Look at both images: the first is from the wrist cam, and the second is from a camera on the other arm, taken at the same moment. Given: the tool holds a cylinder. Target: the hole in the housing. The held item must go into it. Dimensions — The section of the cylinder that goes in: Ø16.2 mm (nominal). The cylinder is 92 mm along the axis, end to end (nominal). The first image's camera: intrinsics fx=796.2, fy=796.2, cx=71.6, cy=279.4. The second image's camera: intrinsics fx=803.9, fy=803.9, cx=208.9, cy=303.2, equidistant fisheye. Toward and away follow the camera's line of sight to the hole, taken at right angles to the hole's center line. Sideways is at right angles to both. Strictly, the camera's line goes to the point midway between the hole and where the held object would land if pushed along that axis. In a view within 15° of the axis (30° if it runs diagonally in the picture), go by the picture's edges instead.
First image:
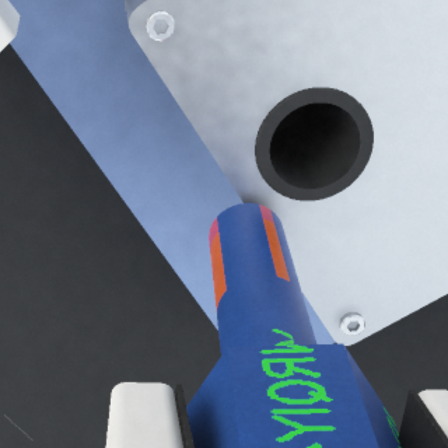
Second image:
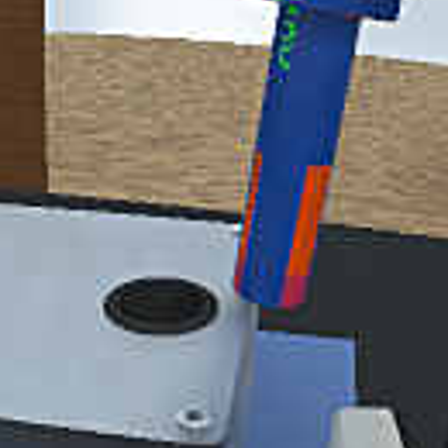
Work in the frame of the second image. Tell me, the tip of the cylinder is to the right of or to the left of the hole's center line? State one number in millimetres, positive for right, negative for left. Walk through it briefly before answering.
Tip at x=268, y=289, hole at x=161, y=302
Gap along the axis ≈ 0.9 mm
Pushed straight in, it lands at x=268, y=293
Its miss has a component of 106.4 px right
Scale that way ≈ 4.68 px/mm
Offset = 106.4 / 4.68 = 22.7 mm
Answer: 22.7
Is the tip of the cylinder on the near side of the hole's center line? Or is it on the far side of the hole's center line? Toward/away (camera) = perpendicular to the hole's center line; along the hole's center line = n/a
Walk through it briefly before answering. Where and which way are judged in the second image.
The second image: tip at x=268, y=289, hole at x=161, y=302
The first image: tip at x=246, y=236, hole at x=314, y=146
Let g be the gap along the axis, d the offset away from the second image's camera, and s the offset to the right in the second image
s ≈ 22.7 mm
In the second image it looks 3.2 mm out along the axis: 0.88 g + 0.48 d - 0.04 s = 3.2
In the first image it looks 6.0 mm out along the axis: 0.37 g + 0.93 d - 0.03 s = 6.0
Solving: g = 1.0 mm, d = 6.8 mm
Answer: far side
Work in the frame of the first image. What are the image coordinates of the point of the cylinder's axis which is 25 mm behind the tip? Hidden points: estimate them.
x=257, y=295
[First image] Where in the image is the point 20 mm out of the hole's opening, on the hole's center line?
x=340, y=177
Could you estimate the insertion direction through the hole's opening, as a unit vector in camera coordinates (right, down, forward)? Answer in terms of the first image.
[0.03, -0.44, 0.90]
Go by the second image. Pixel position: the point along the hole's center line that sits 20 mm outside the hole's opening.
x=163, y=214
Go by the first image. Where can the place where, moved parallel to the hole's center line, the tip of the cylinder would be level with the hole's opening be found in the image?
x=245, y=235
